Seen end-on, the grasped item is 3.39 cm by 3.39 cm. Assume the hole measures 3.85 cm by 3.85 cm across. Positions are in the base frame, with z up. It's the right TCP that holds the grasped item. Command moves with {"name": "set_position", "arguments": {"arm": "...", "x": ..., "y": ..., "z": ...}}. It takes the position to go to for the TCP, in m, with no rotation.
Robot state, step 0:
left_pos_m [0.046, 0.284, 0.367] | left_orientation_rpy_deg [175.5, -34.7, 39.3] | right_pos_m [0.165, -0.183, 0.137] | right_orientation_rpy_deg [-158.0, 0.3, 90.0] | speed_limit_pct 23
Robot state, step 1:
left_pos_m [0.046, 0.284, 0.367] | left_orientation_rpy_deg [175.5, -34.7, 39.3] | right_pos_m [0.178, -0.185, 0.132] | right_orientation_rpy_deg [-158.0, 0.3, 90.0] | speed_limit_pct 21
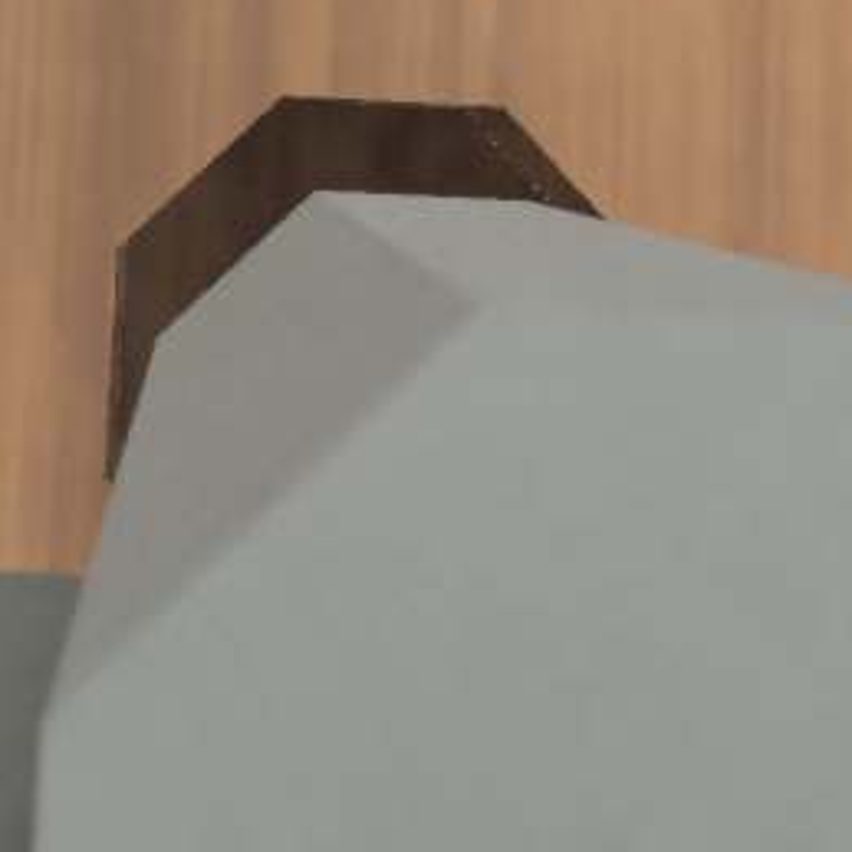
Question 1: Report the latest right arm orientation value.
[-158.0, 0.3, 90.0]

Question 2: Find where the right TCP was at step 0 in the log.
[0.165, -0.183, 0.137]

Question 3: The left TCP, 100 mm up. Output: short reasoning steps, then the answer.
Now at [0.046, 0.284, 0.367]
Move by [0.000, 0.000, 0.100]
x: 0.046 + 0.000 = 0.046
y: 0.284 + 0.000 = 0.284
z: 0.367 + 0.100 = 0.467
Answer: {"name": "set_position", "arguments": {"arm": "left", "x": 0.046, "y": 0.284, "z": 0.467}}
